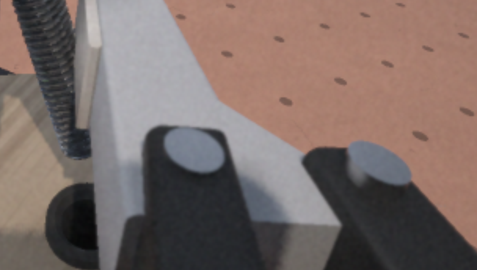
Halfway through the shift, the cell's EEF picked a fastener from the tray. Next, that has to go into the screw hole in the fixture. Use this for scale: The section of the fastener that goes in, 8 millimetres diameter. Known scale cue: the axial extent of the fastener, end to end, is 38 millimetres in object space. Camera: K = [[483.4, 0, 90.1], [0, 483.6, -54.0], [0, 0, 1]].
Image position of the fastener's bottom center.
(83, 143)
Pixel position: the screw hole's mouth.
(89, 218)
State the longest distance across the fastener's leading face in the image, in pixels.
46
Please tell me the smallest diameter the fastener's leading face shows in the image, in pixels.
32
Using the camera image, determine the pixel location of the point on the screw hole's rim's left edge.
(61, 214)
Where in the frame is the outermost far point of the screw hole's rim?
(91, 195)
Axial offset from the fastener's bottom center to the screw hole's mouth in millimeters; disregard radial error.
6.0 mm
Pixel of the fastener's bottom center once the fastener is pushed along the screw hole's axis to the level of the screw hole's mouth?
(81, 169)
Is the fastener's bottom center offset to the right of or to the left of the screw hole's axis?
left
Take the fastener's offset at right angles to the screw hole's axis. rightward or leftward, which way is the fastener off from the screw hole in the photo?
leftward
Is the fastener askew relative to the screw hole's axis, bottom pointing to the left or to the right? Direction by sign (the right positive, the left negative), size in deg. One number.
19
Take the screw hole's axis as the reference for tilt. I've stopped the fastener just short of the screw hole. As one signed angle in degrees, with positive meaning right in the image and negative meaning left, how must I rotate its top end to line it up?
19°
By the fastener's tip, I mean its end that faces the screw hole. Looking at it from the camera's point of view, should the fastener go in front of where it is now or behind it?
front
